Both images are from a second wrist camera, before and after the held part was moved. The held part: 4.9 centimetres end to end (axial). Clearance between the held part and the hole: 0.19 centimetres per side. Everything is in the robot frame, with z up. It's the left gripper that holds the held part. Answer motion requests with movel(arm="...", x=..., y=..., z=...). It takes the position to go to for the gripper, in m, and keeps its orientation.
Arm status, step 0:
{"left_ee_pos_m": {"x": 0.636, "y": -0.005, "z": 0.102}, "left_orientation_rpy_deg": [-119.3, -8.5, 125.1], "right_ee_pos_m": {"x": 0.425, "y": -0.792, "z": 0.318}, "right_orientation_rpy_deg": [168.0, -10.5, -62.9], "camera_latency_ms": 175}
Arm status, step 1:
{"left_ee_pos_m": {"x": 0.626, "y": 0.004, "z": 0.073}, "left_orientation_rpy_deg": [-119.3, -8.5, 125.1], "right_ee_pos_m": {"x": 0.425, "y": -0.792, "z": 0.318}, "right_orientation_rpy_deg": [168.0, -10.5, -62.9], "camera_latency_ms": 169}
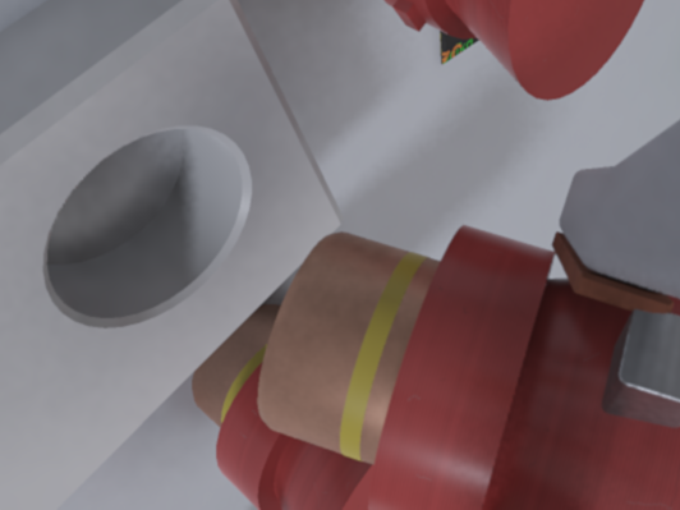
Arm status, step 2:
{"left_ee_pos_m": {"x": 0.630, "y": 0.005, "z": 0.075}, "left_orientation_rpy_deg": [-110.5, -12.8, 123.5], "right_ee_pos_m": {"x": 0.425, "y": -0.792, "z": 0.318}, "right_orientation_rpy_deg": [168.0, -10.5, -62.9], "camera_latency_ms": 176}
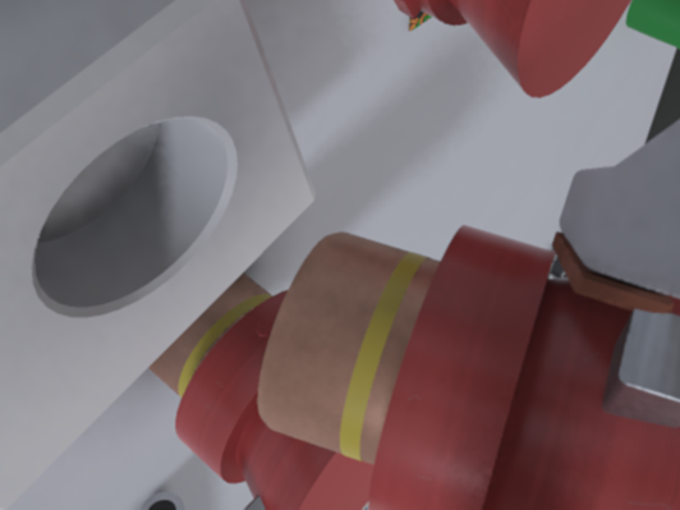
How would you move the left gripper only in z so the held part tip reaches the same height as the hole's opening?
movel(arm="left", x=0.630, y=0.005, z=0.048)
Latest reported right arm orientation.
[168.0, -10.5, -62.9]
